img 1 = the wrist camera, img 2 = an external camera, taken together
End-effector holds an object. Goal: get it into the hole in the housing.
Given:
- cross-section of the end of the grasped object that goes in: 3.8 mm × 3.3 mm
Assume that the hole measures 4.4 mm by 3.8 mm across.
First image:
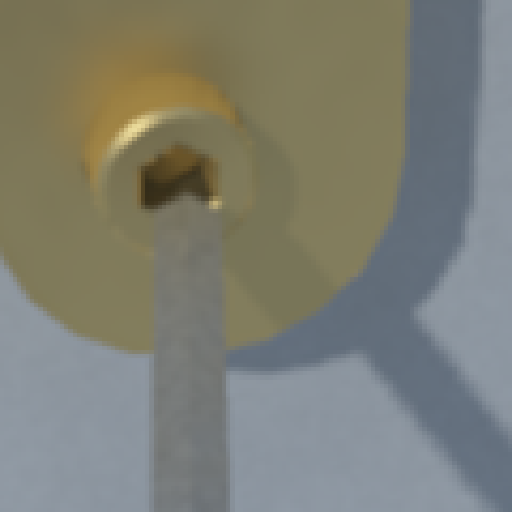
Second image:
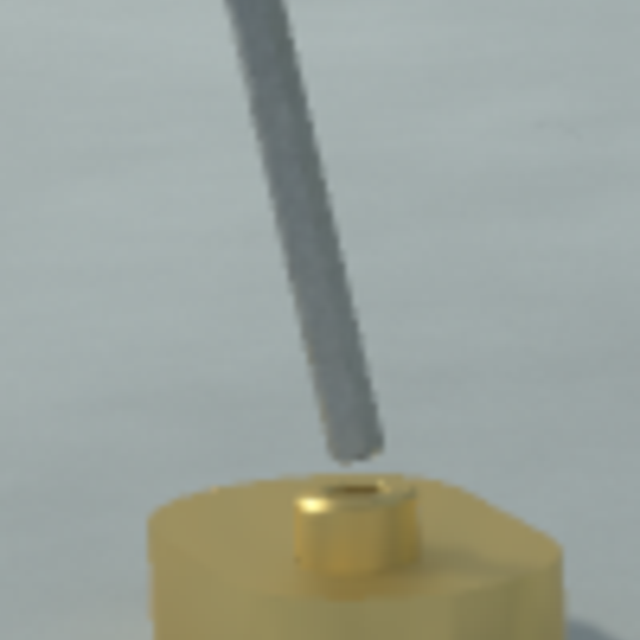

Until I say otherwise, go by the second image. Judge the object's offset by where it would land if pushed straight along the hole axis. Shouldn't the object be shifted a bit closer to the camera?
No
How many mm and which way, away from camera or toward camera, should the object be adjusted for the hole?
0.9 mm away from the camera.
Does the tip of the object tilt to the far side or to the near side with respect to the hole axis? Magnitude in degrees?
3.2 degrees to the far side
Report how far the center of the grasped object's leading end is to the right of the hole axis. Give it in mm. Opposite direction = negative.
0.3
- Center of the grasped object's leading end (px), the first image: (187, 226)
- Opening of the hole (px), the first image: (178, 186)
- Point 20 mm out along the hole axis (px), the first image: (258, 384)
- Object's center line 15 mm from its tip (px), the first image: (189, 378)
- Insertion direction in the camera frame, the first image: [-0.17, -0.53, 0.83]
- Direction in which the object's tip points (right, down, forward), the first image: [0.01, -0.54, 0.84]
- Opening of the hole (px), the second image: (356, 489)
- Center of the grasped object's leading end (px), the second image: (358, 455)
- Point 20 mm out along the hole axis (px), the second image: (340, 192)
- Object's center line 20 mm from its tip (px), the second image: (292, 167)
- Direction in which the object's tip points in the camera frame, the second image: [0.20, 0.96, 0.18]
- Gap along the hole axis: 2.5 mm
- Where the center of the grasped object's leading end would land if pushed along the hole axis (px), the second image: (360, 492)
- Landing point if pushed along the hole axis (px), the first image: (178, 203)
